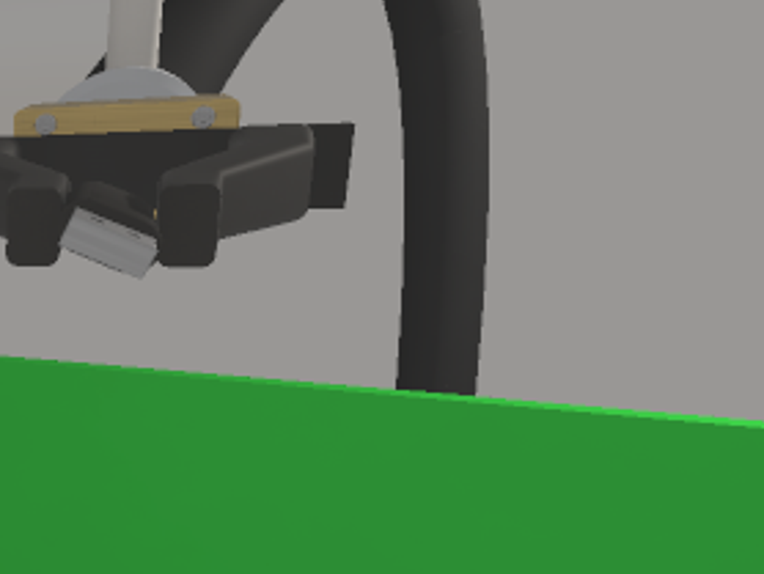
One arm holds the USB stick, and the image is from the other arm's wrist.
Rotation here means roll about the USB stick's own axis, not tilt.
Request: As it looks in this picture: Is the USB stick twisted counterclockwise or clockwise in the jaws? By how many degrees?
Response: clockwise, 24 deg

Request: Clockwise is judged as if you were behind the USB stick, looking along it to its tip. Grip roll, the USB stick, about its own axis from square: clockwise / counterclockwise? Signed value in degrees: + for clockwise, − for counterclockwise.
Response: -24

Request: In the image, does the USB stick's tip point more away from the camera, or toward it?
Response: toward
